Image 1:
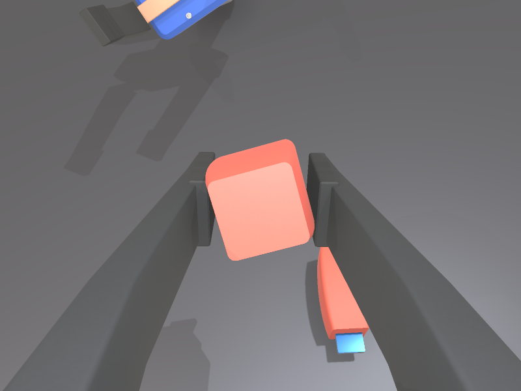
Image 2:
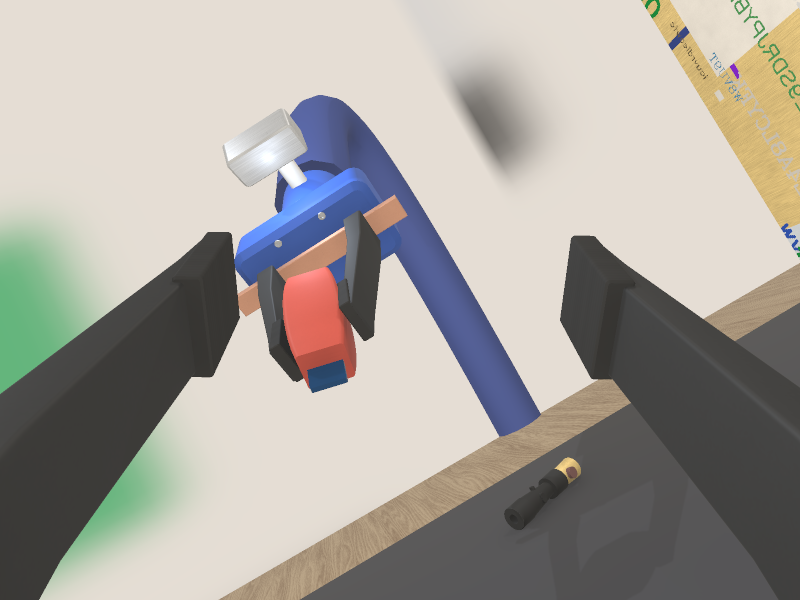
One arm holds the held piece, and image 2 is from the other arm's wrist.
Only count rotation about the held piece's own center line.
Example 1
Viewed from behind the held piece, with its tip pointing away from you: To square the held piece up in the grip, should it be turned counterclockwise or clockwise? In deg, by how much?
16 degrees clockwise

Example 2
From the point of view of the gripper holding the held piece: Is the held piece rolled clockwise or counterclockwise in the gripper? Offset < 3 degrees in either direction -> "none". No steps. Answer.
Counterclockwise

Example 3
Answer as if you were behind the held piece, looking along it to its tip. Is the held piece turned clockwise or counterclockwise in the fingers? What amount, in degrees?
16 degrees counterclockwise

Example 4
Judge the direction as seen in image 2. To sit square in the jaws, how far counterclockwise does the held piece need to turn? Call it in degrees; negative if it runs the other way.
+16
